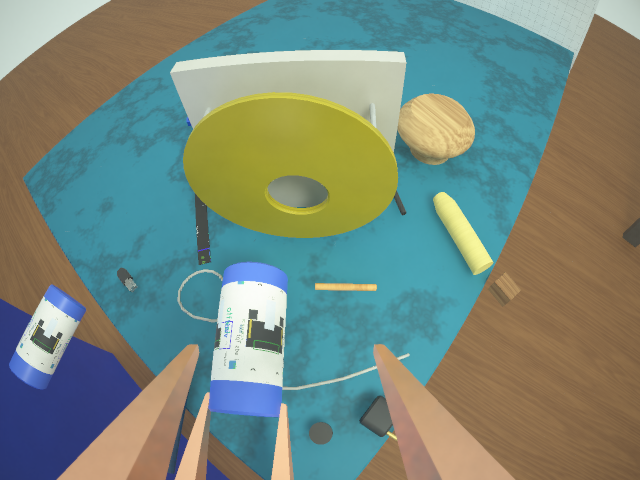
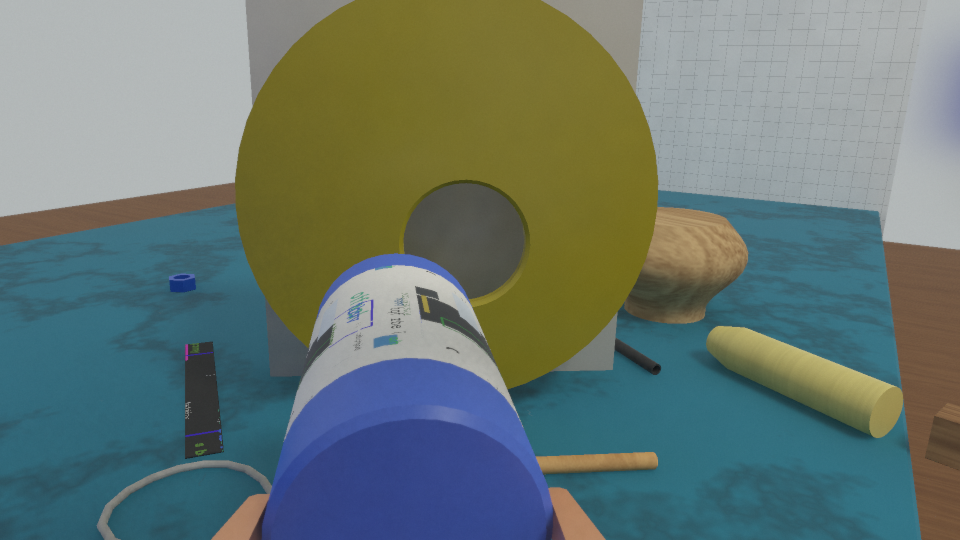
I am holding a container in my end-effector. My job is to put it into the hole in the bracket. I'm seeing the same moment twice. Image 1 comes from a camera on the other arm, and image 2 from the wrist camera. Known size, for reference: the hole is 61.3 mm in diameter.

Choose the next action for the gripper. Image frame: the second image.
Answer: Swing the container's back end 2.8° to the left, pivoting on its leading end. Move the container 32.6 mm to the right and 12.1 mm toward the top of the picture. Then push it straight in.
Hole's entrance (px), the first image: [297, 196]
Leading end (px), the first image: [255, 275]
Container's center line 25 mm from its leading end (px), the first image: [253, 300]
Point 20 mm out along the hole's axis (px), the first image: [295, 213]
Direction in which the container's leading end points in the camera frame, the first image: [0.01, -0.86, 0.51]
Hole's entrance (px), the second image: [465, 245]
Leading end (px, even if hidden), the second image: [396, 328]
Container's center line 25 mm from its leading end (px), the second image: [398, 352]
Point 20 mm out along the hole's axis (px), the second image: [468, 255]
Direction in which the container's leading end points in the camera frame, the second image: [-0.14, -0.26, 0.95]
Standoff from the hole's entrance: 80.5 mm
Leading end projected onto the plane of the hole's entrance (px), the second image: [399, 270]
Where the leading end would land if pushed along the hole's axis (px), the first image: [267, 203]
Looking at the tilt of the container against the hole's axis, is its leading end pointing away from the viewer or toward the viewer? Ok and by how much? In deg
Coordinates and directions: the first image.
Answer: 1.2° away
